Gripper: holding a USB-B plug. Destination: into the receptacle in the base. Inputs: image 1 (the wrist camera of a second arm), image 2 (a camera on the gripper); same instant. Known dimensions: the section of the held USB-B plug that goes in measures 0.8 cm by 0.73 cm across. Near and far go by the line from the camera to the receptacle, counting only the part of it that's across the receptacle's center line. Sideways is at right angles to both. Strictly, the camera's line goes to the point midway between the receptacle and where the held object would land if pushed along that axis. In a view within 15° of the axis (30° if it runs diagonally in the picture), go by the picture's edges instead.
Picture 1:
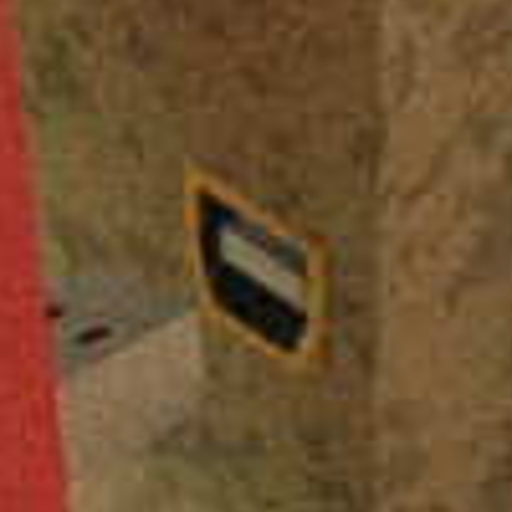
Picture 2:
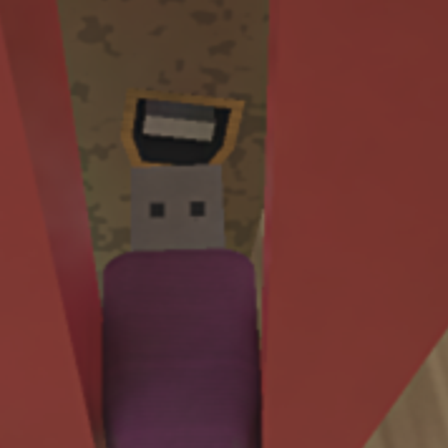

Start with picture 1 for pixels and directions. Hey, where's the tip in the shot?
(155, 339)

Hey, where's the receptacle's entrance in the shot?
(253, 275)

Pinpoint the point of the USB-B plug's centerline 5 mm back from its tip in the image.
(86, 378)

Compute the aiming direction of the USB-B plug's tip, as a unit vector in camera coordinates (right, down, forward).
[0.68, -0.32, 0.66]

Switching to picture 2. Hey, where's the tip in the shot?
(177, 195)

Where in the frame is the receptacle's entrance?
(178, 134)

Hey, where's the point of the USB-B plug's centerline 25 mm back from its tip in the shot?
(183, 409)

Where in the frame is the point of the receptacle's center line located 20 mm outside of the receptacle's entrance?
(180, 304)

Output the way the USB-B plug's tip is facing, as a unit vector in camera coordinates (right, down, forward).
[-0.04, -0.84, 0.54]

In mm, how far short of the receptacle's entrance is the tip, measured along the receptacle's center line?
7 mm

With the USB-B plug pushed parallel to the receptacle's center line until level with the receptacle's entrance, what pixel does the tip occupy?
(177, 136)

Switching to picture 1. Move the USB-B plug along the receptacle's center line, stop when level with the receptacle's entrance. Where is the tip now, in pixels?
(251, 277)

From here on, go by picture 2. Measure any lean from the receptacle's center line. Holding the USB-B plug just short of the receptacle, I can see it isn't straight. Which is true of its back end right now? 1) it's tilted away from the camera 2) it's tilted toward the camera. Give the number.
2

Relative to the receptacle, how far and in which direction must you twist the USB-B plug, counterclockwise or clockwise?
Twist it 9.8° clockwise.

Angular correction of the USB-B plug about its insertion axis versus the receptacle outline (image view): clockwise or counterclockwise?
clockwise

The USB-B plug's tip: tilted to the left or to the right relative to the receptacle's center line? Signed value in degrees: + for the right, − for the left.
-0.7

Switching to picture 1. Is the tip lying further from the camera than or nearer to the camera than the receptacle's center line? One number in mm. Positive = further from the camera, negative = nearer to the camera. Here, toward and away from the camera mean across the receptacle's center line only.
0

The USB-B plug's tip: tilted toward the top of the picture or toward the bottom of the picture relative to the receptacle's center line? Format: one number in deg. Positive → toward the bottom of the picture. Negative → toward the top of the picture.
+2.4

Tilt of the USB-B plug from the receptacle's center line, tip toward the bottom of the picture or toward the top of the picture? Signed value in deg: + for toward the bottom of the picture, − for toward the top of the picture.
+2.4
